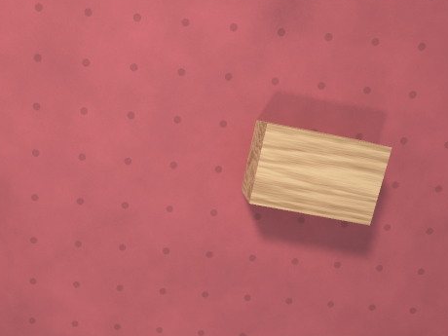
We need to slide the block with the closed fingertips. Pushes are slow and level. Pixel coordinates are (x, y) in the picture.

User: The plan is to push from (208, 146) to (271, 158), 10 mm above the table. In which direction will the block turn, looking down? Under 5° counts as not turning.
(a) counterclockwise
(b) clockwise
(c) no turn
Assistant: c
